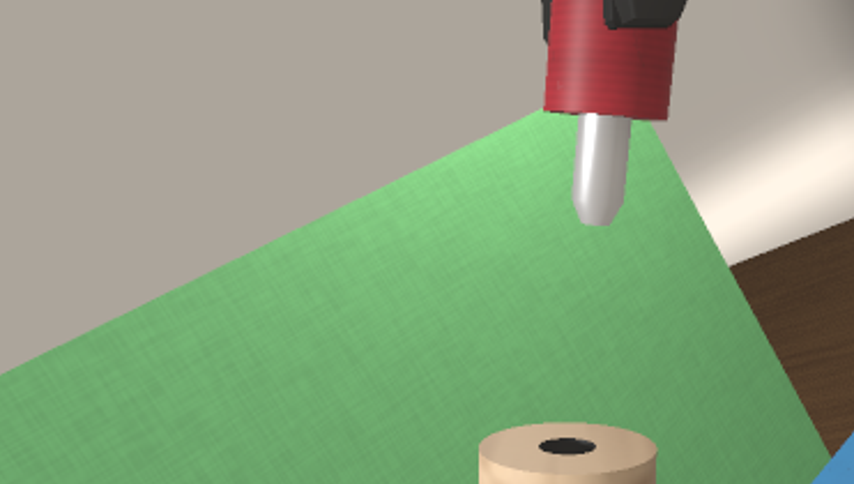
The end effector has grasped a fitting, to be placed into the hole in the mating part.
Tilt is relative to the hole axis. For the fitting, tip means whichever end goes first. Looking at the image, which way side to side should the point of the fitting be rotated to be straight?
Right
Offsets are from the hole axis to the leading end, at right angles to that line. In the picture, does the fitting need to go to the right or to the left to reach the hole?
It needs to go to the left.
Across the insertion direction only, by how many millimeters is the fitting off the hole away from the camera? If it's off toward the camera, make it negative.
+2.1 mm
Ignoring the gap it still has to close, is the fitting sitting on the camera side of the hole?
No
